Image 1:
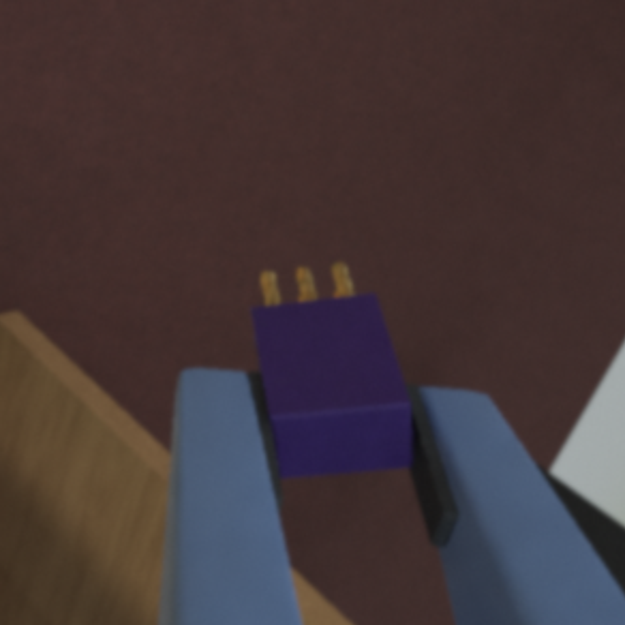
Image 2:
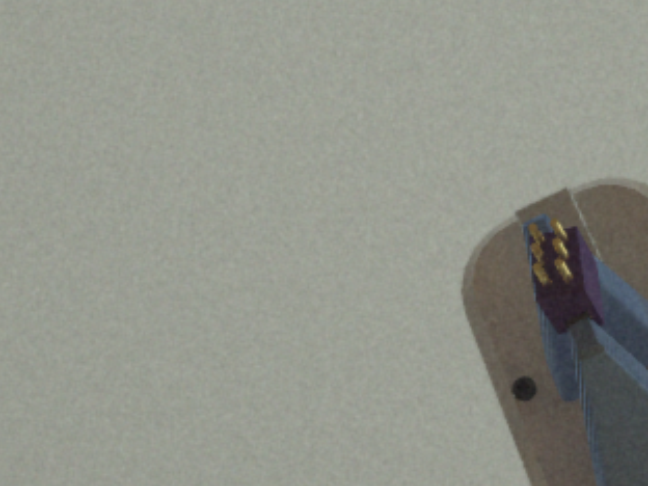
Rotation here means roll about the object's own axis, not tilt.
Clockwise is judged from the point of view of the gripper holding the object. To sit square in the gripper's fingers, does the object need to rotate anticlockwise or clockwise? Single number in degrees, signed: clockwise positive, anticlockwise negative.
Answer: 15.1
